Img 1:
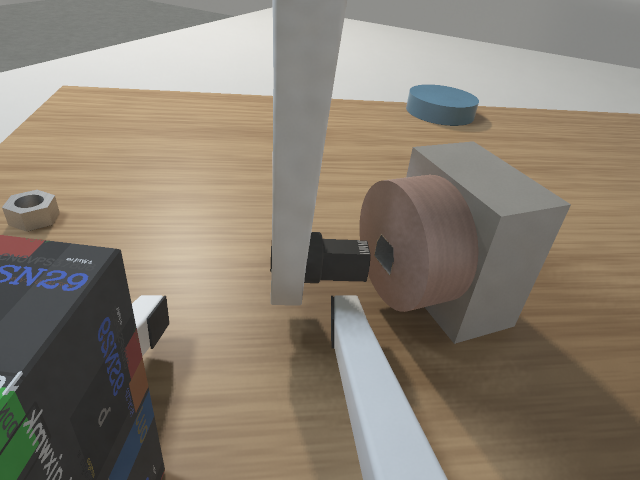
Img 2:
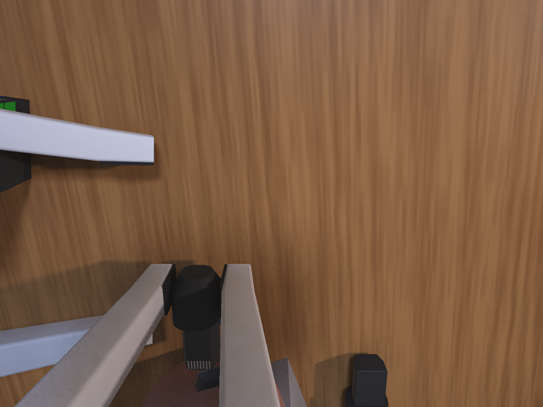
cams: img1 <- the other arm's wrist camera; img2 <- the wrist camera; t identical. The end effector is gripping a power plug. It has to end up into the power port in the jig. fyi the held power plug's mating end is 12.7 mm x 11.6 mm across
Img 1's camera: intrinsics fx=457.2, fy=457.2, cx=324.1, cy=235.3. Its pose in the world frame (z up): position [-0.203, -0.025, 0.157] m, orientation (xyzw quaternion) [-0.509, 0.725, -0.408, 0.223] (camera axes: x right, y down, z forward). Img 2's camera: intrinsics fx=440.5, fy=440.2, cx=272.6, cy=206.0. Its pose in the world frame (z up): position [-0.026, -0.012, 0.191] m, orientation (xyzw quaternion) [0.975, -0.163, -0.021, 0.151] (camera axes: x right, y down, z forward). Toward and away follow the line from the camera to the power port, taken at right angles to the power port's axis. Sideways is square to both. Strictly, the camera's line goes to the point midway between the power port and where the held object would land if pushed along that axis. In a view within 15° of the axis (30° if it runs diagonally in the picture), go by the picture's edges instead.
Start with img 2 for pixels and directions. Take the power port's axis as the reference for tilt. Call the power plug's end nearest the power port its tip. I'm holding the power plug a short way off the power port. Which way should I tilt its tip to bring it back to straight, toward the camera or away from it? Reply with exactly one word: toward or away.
toward
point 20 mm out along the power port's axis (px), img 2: (191, 334)

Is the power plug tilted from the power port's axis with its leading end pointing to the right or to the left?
left

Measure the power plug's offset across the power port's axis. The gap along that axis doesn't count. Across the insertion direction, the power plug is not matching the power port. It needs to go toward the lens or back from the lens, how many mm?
Toward the lens, 0.9 mm.

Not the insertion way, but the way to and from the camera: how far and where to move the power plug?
0.9 mm closer to the camera
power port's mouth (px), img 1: (384, 253)
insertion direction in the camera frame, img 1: [0.92, -0.15, 0.36]
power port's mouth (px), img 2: (211, 377)
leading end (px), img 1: (366, 259)
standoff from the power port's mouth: 8.1 mm
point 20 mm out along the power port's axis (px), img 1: (338, 262)
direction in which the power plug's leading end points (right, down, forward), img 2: [0.00, 0.95, 0.31]
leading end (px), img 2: (201, 360)
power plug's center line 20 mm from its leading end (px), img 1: (315, 257)
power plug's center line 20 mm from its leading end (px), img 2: (199, 313)

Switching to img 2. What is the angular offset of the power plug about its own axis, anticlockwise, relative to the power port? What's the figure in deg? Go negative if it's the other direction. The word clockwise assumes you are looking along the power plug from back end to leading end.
-1
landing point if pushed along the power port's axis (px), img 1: (385, 256)
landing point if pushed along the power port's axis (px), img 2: (209, 377)
